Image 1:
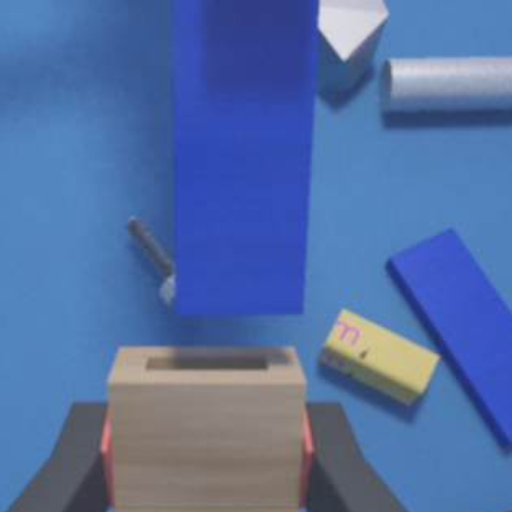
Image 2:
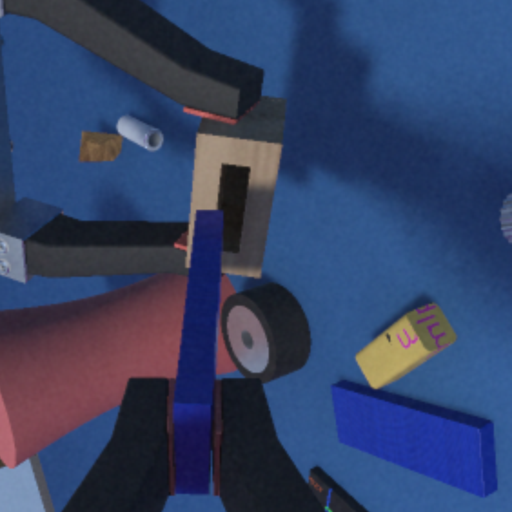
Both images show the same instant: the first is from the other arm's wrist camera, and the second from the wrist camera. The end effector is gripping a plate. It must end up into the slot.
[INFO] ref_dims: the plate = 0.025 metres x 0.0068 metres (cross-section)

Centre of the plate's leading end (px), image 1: [238, 311]
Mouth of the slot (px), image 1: [206, 363]
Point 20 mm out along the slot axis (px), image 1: [206, 271]
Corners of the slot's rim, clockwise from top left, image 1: [147, 357], [265, 357], [268, 370], [144, 370]
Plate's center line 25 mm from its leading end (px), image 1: [240, 181]
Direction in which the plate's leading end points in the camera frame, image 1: [-0.01, 0.94, 0.33]
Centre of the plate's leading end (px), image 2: [208, 252]
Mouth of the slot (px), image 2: [230, 210]
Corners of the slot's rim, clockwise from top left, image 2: [221, 163], [250, 167], [238, 253], [212, 249]
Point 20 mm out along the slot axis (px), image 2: [223, 248]
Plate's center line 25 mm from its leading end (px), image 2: [204, 309]
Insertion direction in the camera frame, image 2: [0.13, -0.65, 0.75]
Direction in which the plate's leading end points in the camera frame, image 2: [0.06, -0.67, 0.74]
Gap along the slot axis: 12.6 mm
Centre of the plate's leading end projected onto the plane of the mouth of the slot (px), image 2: [214, 229]
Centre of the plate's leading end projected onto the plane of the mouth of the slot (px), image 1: [236, 370]

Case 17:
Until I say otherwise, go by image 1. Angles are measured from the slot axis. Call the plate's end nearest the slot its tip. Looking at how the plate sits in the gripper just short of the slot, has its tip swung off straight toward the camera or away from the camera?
Its tip has swung 4° toward the camera.

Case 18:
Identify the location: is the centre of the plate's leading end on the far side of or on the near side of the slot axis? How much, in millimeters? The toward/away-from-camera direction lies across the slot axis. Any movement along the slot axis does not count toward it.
3.7 mm to the near side

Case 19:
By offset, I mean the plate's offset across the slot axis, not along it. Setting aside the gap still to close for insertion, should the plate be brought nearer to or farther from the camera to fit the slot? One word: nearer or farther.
farther

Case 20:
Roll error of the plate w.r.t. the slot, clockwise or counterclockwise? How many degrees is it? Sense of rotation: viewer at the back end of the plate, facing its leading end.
4° counterclockwise

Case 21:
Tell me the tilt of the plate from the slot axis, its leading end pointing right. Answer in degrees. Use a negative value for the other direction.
0
